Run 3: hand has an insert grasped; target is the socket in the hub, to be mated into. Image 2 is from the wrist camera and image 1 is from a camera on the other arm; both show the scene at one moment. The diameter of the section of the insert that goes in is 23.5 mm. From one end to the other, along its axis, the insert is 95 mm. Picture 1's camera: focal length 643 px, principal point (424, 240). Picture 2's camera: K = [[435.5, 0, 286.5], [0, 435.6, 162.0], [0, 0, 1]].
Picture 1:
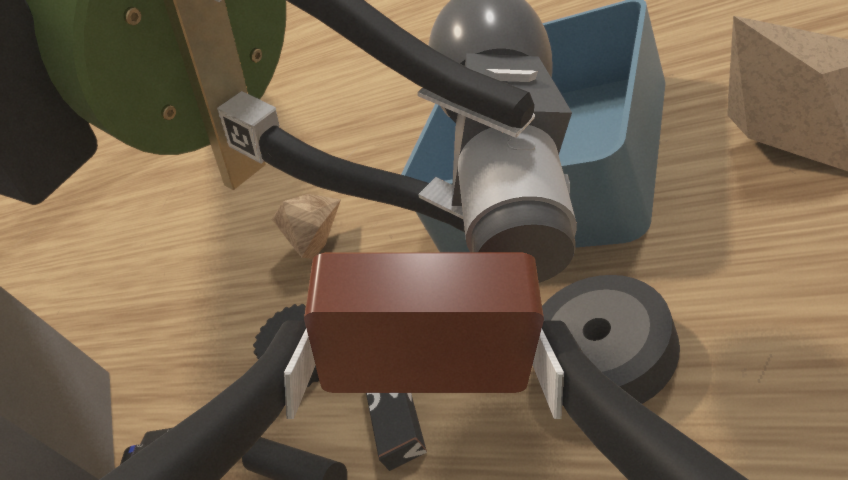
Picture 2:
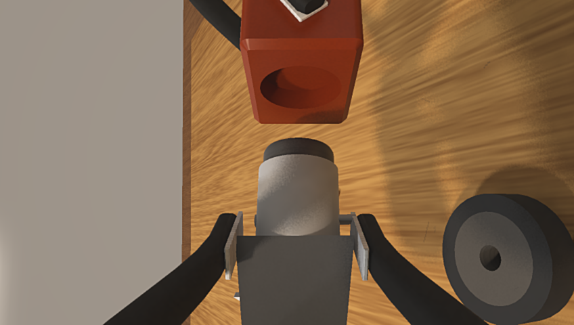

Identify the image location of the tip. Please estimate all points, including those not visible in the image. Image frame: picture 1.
(525, 257)
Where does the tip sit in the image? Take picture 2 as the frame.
(298, 152)
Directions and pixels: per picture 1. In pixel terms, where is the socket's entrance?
(416, 292)
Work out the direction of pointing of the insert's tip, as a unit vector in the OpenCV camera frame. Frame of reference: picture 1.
[0.04, 0.76, -0.65]
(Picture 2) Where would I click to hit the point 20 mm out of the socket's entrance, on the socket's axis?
(300, 152)
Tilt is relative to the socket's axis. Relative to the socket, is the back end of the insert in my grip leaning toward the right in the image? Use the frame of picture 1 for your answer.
No
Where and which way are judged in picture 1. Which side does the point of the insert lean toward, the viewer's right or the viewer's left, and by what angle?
The viewer's right, 2°
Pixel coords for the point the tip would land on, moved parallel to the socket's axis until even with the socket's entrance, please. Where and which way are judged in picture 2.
(298, 127)
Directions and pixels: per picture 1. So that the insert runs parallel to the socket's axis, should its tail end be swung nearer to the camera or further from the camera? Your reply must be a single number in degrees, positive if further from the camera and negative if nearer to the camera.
1
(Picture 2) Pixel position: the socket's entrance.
(300, 89)
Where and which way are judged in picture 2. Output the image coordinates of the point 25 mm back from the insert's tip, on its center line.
(297, 225)
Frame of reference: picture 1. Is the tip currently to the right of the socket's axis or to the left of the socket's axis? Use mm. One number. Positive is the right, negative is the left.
24.8
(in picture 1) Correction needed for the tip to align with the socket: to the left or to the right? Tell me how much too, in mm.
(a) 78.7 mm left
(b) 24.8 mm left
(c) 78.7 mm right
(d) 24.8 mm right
b
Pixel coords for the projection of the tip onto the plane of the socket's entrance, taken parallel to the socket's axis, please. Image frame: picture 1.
(529, 290)
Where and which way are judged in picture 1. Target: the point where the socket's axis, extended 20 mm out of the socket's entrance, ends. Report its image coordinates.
(416, 225)
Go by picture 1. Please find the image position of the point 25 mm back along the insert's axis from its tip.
(510, 180)
